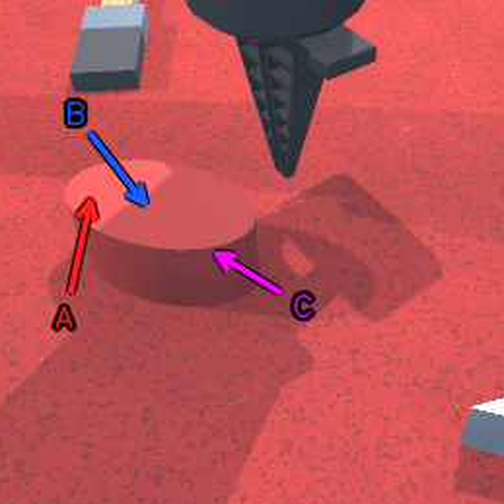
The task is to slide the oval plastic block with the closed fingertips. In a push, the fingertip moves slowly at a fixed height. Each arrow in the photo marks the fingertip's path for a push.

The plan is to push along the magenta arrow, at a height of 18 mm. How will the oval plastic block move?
It slides along with almost no turn.
